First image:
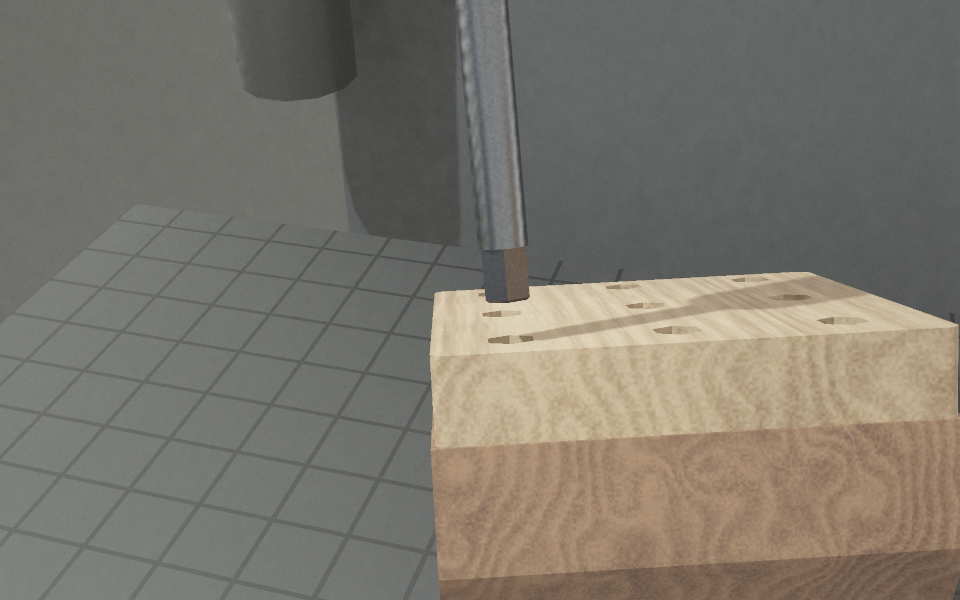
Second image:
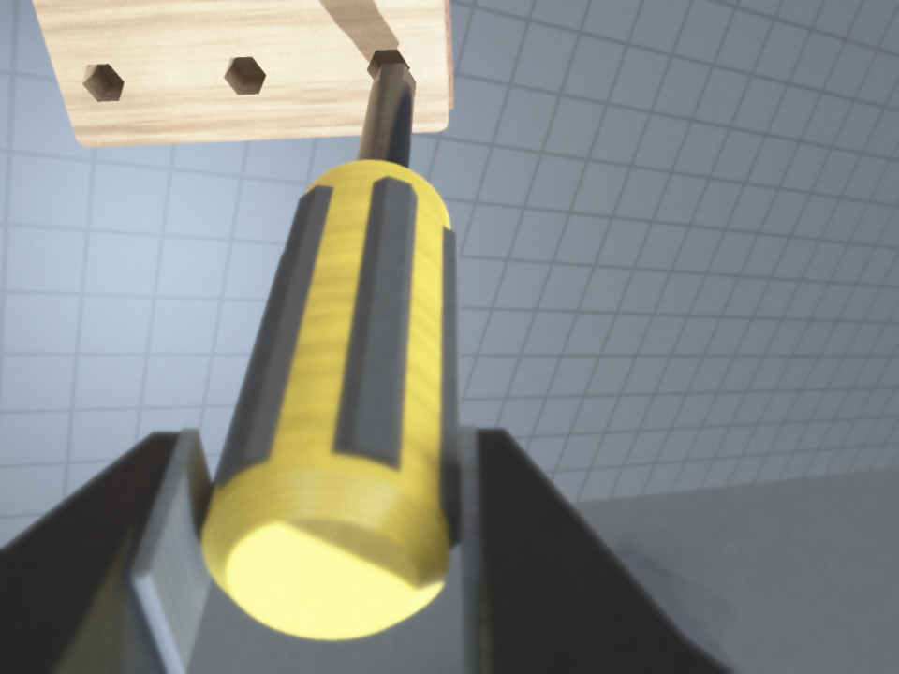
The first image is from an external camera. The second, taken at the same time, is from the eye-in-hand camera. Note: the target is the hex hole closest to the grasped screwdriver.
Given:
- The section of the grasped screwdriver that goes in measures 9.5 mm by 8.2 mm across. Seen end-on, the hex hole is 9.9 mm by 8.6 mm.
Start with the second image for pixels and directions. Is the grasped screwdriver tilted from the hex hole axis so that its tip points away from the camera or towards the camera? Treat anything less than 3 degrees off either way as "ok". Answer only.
ok
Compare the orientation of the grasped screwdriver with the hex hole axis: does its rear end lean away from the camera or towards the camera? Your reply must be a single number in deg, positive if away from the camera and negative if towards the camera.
2
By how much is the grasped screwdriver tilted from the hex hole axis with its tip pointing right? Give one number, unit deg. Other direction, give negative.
-1
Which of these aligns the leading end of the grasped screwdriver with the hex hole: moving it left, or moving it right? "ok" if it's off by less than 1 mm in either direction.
left
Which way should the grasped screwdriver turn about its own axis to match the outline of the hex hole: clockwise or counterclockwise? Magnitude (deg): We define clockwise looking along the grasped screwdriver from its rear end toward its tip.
counterclockwise, 2 degrees
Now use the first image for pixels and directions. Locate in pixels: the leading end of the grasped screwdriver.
(507, 299)
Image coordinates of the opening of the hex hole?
(510, 339)
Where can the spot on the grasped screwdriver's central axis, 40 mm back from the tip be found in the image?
(488, 82)
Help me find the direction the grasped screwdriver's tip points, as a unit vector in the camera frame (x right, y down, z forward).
[0.09, 0.98, 0.15]
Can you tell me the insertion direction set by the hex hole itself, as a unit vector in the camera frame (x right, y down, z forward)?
[0.05, 0.99, 0.14]
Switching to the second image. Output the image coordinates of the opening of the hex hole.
(388, 69)
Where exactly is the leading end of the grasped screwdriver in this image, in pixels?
(394, 81)
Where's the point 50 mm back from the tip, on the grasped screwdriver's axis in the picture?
(379, 187)
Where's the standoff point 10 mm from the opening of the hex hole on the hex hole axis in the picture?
(385, 83)
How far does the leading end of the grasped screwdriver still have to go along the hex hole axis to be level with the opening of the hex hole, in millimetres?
7.9 mm
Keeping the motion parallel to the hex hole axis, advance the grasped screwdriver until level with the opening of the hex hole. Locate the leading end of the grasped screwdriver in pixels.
(396, 69)
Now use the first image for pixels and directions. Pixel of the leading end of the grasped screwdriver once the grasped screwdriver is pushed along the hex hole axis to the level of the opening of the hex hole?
(509, 341)
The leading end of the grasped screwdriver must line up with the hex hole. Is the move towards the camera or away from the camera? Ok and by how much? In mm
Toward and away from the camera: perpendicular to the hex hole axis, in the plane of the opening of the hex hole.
away, 1.9 mm
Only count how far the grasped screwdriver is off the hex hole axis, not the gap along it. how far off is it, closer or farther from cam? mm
closer, 1.9 mm
